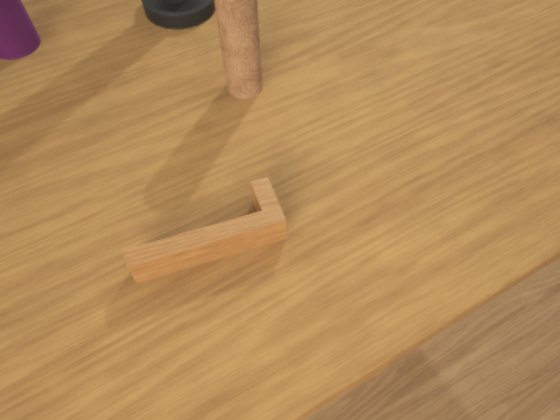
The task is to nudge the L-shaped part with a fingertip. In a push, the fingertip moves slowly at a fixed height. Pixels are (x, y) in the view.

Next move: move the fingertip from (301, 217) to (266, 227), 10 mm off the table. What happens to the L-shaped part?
It slides along with almost no turn.
